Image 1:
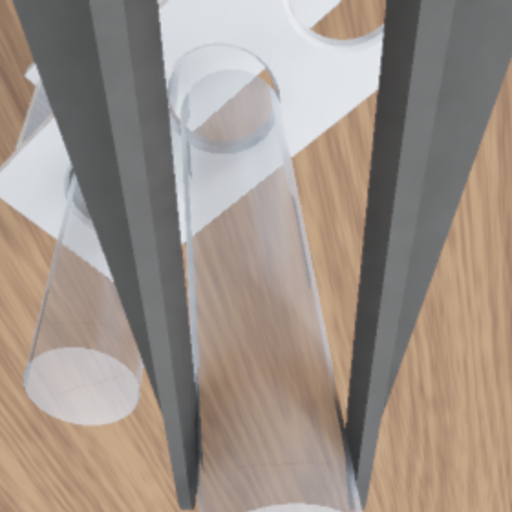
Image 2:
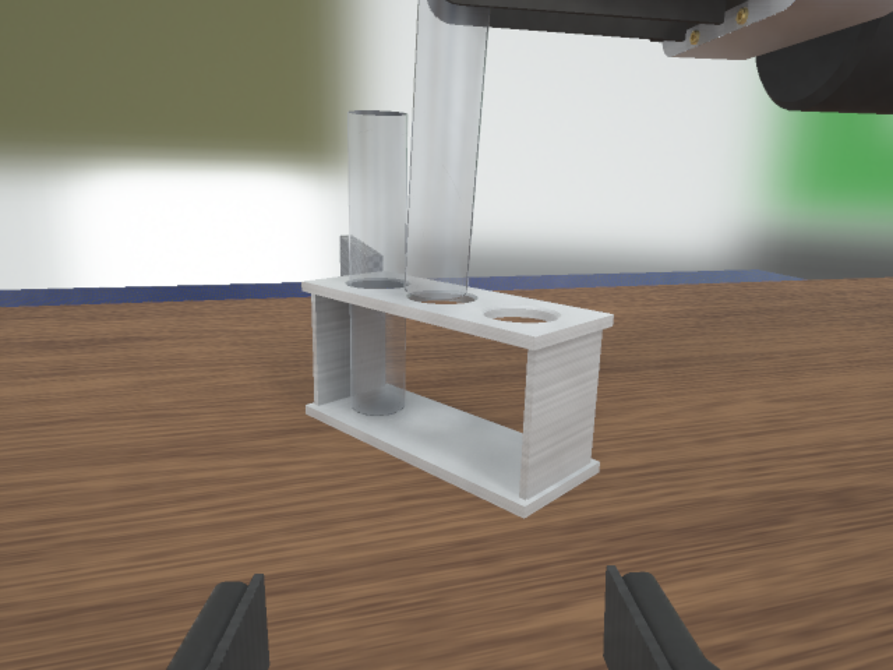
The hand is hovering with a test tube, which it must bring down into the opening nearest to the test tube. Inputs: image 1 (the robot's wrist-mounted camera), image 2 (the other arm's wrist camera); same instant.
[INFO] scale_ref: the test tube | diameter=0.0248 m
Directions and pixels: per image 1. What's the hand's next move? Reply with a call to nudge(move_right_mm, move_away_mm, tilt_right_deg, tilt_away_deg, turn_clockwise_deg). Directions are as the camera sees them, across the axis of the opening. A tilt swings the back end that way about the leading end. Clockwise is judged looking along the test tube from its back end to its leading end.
nudge(-2.5, -2.5, -5, 3, 0)
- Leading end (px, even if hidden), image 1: [230, 116]
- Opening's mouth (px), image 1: [221, 101]
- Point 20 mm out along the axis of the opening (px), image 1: [218, 147]
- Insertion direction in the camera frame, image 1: [0.00, -0.78, 0.62]
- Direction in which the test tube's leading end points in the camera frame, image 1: [-0.09, -0.75, 0.65]
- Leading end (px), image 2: [435, 292]
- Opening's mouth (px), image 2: [442, 296]
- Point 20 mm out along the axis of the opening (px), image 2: [443, 246]
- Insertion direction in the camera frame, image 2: [-0.03, 0.97, 0.25]
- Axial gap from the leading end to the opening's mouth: 2.3 mm
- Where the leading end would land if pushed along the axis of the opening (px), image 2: [435, 297]
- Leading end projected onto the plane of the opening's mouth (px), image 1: [231, 111]
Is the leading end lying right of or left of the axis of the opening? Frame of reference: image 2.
Left
